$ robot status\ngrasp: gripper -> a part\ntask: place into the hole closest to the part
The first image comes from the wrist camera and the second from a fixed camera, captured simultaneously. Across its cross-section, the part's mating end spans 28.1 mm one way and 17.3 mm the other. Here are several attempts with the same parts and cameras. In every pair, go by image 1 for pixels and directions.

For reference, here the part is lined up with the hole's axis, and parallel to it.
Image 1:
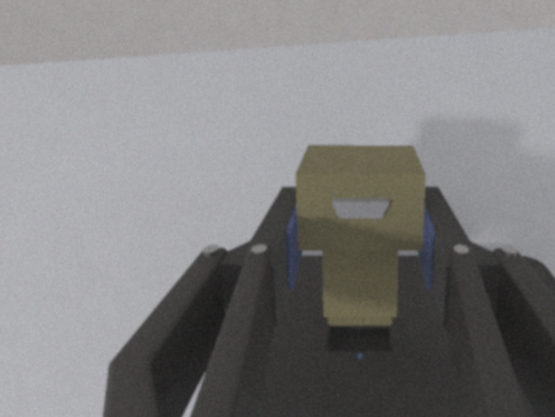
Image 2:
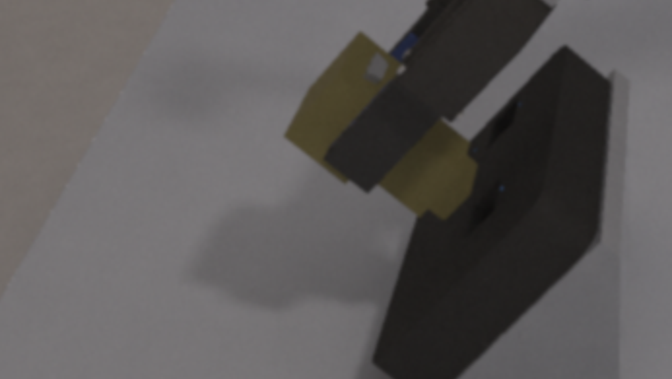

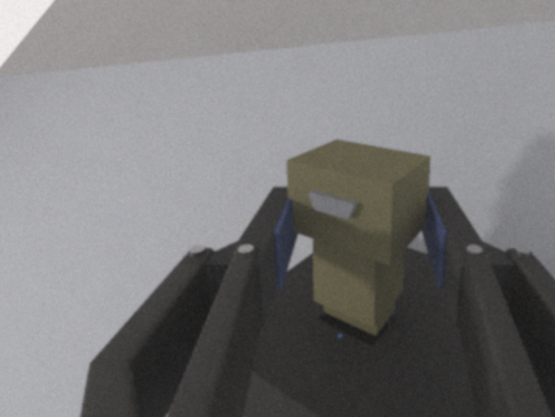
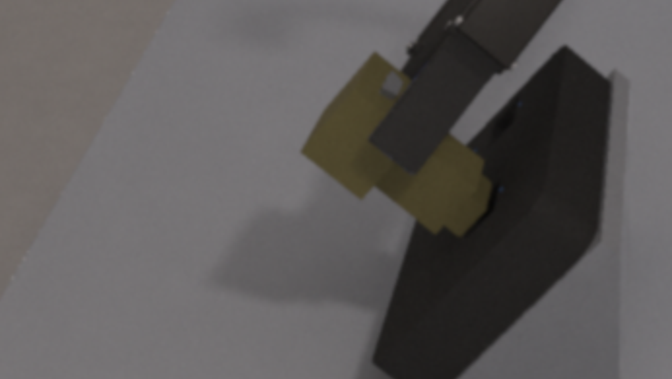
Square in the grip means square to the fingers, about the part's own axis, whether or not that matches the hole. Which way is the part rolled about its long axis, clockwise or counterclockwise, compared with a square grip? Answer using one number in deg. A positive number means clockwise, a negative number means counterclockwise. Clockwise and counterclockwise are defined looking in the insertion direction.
31

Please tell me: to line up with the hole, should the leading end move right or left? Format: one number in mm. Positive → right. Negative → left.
-1.2
